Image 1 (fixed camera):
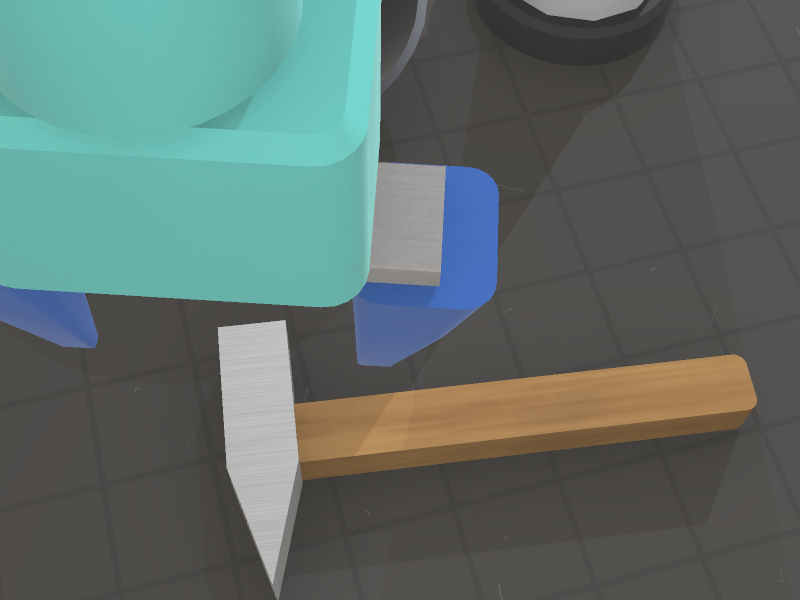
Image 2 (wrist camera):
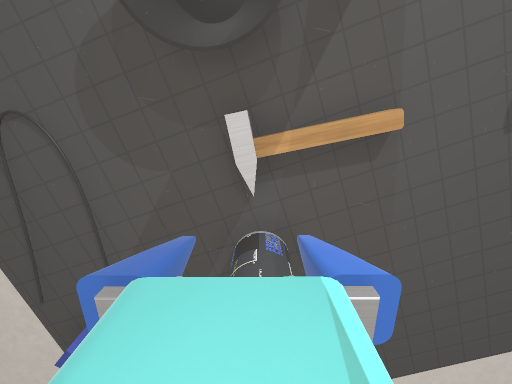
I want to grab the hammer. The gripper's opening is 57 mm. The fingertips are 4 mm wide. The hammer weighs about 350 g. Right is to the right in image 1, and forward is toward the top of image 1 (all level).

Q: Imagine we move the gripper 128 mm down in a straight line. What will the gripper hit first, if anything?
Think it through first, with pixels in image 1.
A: Path of the gripper's tip: (227, 349) to (272, 525)
Height above the table: 156 mm to 28 mm
Nothing is in the way.
Answer: Nothing
